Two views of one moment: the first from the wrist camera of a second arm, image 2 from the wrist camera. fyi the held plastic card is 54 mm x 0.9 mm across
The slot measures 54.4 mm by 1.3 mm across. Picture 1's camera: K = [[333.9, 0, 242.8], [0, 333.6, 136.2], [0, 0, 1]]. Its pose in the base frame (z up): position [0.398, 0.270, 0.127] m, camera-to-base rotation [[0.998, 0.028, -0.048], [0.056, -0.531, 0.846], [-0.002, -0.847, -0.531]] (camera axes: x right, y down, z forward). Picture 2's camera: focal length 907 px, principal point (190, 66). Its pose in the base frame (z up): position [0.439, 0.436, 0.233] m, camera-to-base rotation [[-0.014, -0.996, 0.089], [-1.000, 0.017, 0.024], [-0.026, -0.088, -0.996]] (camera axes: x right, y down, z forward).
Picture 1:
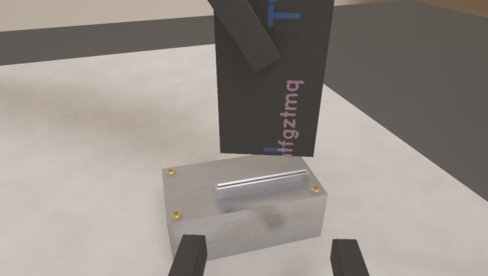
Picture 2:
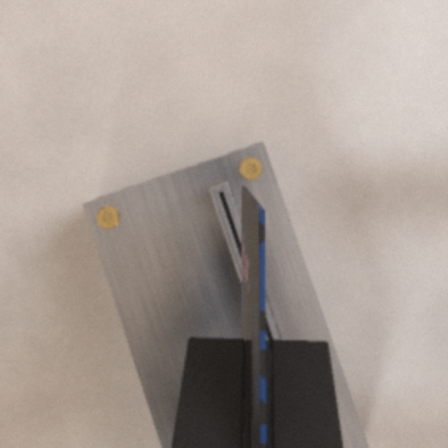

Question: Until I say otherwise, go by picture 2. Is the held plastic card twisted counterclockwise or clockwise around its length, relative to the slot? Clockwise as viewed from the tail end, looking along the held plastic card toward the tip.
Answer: Clockwise
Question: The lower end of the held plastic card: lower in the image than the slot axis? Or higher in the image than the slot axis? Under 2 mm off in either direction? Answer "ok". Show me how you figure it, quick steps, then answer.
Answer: Tip at (243, 300), slot at (256, 295)
Gap along the axis ≈ 14.2 mm
Pushed straight in, it lands at (241, 291)
Its miss has a component of 4.1 px up in the image
Scale that way ≈ 4.05 px/mm
Offset = 4.1 / 4.05 = 1.0 mm
=> ok
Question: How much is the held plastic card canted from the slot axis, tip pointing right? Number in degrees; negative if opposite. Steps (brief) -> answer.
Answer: Tip at (243, 300)
50 mm back along its center line: (252, 347)
If it were straight, that would be at (252, 347)
The difference has a component of 0.0 px left
At about 5.53 px/mm, that's 0.0 / 5.53 = 0.0 mm
Its tail end leans asin(0.0 / 50) = 0° that way
=> 0
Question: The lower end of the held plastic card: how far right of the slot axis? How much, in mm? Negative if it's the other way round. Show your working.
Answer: Tip at (243, 300), slot at (256, 295)
Gap along the axis ≈ 14.2 mm
Pushed straight in, it lands at (241, 291)
Its miss has a component of 14.7 px left
Scale that way ≈ 3.98 px/mm
Offset = 14.7 / 3.98 = 3.7 mm
=> -3.7
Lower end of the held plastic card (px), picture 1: (266, 154)
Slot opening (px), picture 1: (263, 177)
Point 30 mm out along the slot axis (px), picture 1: (265, 135)
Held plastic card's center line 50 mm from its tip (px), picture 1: (269, 73)
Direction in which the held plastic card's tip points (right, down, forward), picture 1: [0.00, 0.85, 0.53]
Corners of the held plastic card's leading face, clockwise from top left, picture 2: (241, 191), (245, 191), (245, 412), (241, 412)
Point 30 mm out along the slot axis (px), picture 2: (262, 318)
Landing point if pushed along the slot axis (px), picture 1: (265, 174)
